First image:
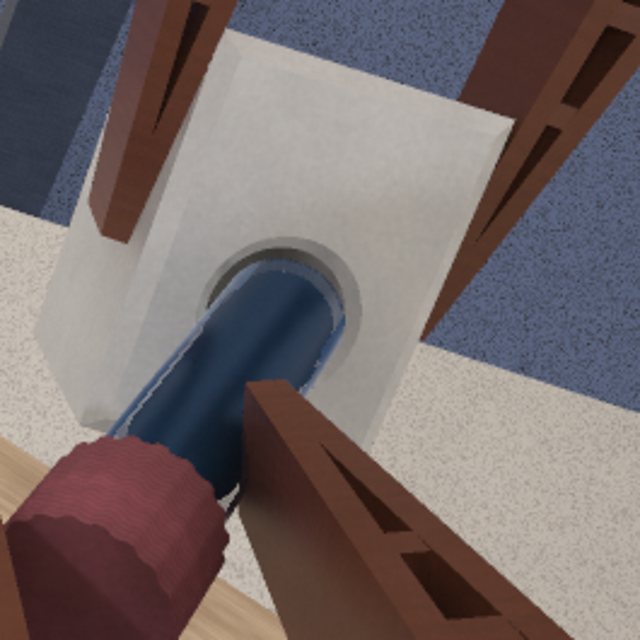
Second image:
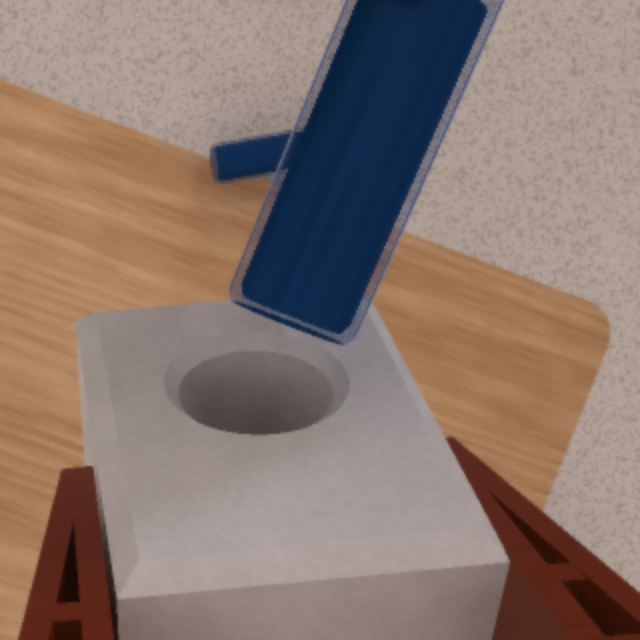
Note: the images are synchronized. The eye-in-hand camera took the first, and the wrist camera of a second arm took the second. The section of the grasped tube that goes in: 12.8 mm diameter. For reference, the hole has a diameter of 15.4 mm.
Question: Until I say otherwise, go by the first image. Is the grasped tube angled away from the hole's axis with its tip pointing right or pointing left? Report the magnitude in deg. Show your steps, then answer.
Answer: Tip at (284, 312)
50 mm back along its center line: (101, 566)
If it were straight, that would be at (486, 472)
The difference has a component of 337.6 px left
At about 13.23 px/mm, that's 337.6 / 13.23 = 25.5 mm
Its rear end leans asin(25.5 / 50) = 31° that way, so its tip points right
Answer: Right, 31°
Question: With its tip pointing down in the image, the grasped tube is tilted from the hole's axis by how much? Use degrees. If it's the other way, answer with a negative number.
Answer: -12
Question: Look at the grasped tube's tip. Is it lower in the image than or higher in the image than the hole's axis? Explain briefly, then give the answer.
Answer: Tip at (284, 312), hole at (278, 319)
Gap along the axis ≈ 7.5 mm
Pushed straight in, it lands at (264, 297)
Its miss has a component of 22.7 px up in the image
Scale that way ≈ 9.03 px/mm
Offset = 22.7 / 9.03 = 2.5 mm
Answer: Higher
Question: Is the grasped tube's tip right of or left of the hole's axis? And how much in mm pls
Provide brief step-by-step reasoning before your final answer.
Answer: Tip at (284, 312), hole at (278, 319)
Gap along the axis ≈ 7.5 mm
Pushed straight in, it lands at (264, 297)
Its miss has a component of 15.7 px left
Scale that way ≈ 9.12 px/mm
Offset = 15.7 / 9.12 = 1.7 mm
Answer: Left, 1.7 mm
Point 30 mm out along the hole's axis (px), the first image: (372, 397)
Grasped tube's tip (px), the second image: (287, 322)
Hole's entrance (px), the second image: (255, 380)
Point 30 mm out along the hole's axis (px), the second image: (270, 79)
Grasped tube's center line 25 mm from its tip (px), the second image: (400, 57)
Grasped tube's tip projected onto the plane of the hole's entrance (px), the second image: (283, 388)
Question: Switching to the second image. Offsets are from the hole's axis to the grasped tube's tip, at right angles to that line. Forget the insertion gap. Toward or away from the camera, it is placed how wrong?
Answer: Too much toward the camera
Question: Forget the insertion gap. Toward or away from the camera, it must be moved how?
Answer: Away from the camera
